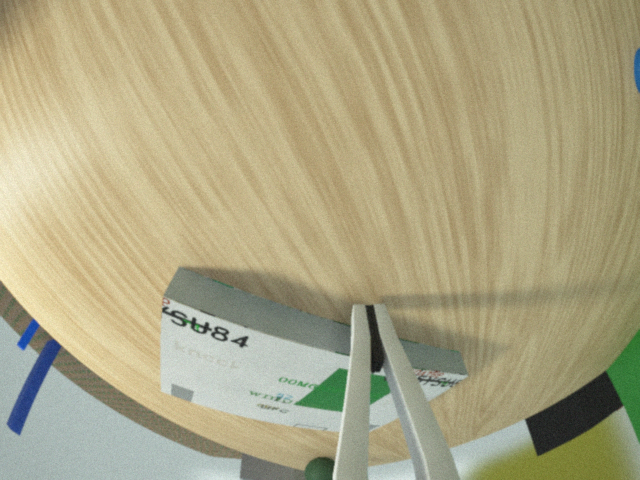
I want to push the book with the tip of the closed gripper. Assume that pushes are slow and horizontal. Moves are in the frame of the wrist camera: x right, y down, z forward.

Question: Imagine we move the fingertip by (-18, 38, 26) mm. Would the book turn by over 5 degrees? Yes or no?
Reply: No
